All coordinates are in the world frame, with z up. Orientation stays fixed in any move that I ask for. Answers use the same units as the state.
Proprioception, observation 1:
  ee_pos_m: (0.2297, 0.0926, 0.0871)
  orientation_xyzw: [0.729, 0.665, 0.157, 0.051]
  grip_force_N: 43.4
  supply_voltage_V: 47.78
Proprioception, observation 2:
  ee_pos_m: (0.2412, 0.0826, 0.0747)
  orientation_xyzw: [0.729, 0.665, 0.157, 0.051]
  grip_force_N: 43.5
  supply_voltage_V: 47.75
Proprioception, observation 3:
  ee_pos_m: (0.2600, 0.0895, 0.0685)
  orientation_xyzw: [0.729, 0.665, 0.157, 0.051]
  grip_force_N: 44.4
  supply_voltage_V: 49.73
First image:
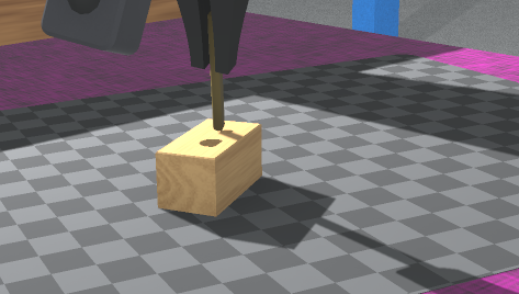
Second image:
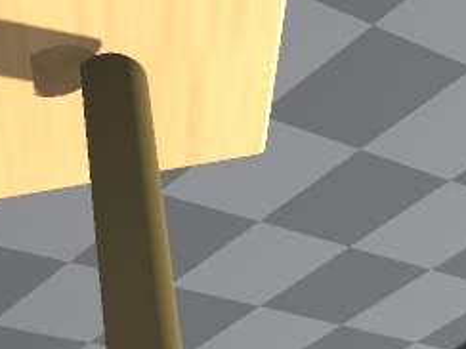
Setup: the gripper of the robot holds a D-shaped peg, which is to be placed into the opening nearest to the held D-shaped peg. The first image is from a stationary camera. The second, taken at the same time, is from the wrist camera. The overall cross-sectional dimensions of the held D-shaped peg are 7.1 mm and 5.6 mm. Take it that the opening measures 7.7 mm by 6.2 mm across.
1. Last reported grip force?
44.4 N

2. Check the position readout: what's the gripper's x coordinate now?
0.2600

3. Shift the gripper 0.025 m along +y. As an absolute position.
(0.2600, 0.1145, 0.0685)

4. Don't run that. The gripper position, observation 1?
(0.2297, 0.0926, 0.0871)
